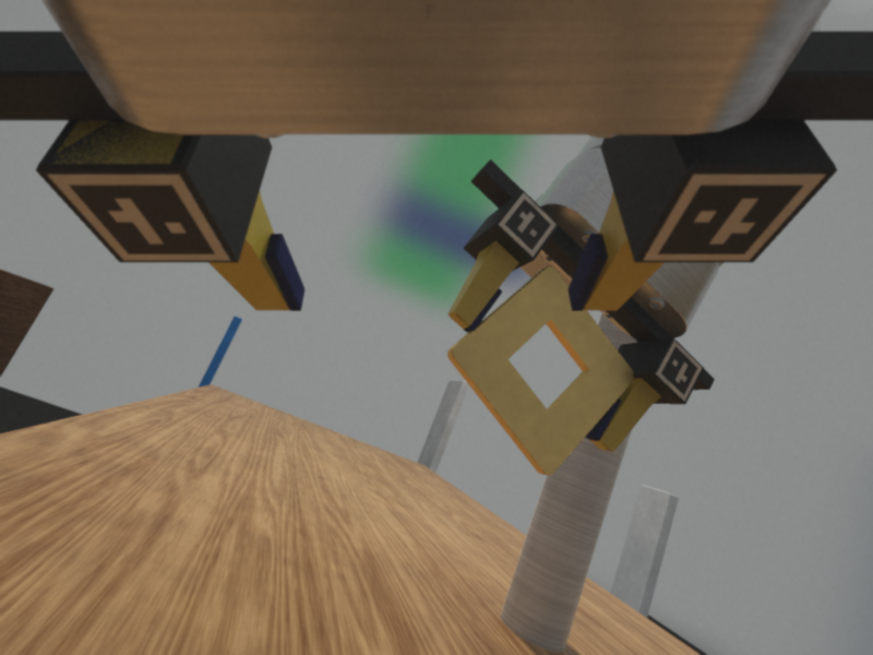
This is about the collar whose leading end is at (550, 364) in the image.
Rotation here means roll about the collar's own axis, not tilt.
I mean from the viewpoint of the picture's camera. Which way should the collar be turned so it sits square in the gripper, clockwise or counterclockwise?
counterclockwise
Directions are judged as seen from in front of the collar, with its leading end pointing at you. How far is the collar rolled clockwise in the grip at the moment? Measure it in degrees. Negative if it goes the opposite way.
13
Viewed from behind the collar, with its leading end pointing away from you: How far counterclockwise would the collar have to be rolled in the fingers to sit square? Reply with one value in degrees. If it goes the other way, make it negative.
-13
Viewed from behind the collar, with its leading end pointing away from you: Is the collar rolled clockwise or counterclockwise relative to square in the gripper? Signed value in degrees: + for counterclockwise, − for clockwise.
13
